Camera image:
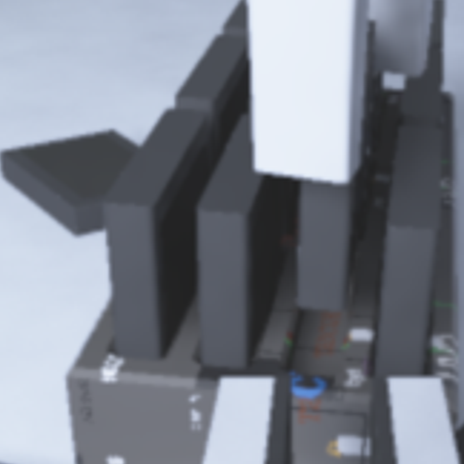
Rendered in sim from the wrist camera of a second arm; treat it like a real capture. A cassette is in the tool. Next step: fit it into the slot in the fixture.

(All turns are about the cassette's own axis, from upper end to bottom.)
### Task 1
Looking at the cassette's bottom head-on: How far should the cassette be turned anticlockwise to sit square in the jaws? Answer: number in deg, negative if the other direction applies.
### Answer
+9.4
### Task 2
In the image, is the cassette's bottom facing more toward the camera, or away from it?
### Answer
away
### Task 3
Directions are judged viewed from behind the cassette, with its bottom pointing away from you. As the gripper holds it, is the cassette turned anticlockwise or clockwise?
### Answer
anticlockwise
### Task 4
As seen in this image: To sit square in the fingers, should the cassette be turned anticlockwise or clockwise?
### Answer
clockwise
